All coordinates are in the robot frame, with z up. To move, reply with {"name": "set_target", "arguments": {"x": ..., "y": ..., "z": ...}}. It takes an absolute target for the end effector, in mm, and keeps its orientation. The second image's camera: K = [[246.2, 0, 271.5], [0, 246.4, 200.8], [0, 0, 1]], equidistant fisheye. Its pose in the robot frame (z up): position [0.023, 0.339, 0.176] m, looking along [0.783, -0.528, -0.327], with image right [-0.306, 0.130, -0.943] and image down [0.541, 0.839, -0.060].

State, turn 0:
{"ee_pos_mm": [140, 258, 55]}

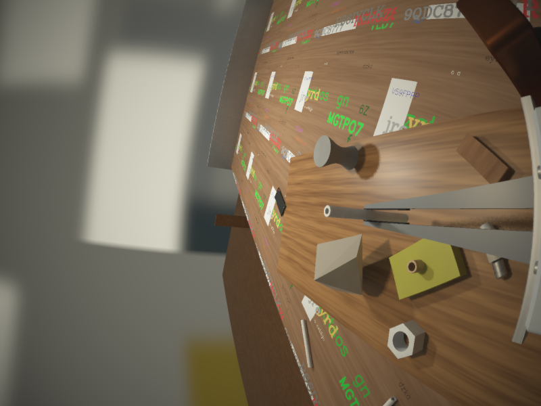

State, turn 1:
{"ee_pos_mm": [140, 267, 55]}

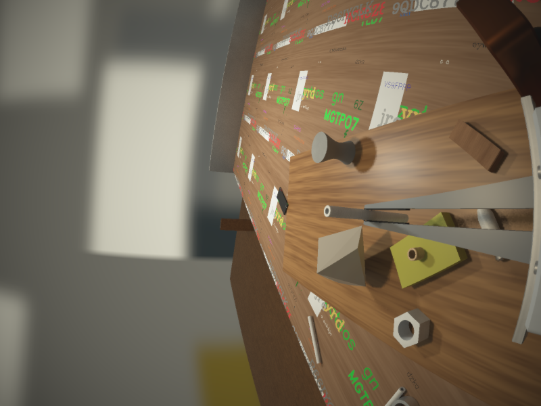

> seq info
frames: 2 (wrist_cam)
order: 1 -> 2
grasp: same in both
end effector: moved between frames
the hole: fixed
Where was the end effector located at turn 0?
[140, 258, 55]
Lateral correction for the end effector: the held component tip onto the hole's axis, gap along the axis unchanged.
{"name": "set_target", "arguments": {"x": 152, "y": 295, "z": 55}}
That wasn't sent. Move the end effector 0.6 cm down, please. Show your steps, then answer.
Now at [140, 267, 55]
Move by [0, 0, -6]
x: 140 + 0 = 140
y: 267 + 0 = 267
z: 55 - 6 = 49
So: {"name": "set_target", "arguments": {"x": 140, "y": 267, "z": 49}}
